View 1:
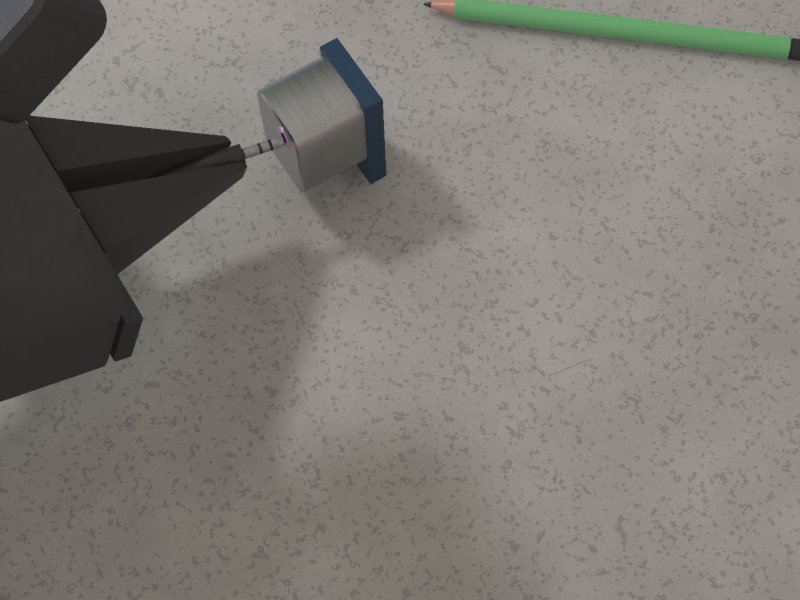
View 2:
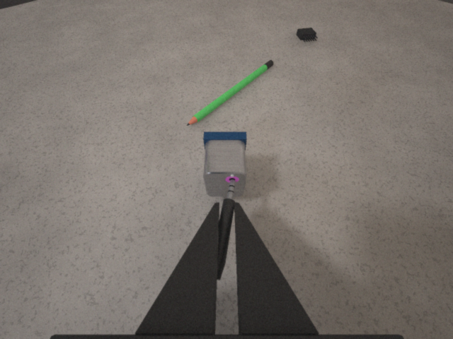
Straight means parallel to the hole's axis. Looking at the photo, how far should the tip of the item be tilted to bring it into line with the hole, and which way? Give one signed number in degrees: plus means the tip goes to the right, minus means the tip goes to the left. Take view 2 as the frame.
-9.6°

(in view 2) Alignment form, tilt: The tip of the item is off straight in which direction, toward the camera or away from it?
The tip is off straight by 3.0° away from the camera.

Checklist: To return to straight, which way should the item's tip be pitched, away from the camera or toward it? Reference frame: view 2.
The tip should be pitched 3.0° toward the camera.
